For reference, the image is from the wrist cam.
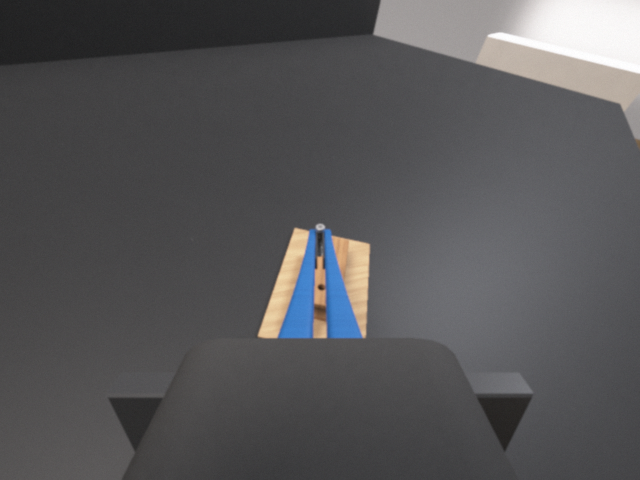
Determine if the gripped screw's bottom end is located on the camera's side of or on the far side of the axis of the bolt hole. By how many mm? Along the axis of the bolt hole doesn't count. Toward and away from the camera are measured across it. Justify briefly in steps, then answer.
Tip at [319, 255], bolt hole at [321, 287]
Gap along the axis ≈ 24.5 mm
Pushed straight in, it lands at [313, 283]
Its miss has a component of 1.9 px away from the camera
Scale that way ≈ 1.31 px/mm
Offset = 1.9 / 1.31 = 1.5 mm
So: far side, 1.5 mm
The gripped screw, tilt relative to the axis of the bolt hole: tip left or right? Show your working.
Tip at [319, 255]
20 mm back along its center line: [320, 227]
If it were straight, that would be at [325, 227]
The difference has a component of 5.0 px left
At about 2.0 px/mm, that's 5.0 / 2.0 = 2.5 mm
Its upper end leans asin(2.5 / 20) = 7° that way, so its tip points right
So: right
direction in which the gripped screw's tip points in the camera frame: [-0.02, 0.74, 0.67]
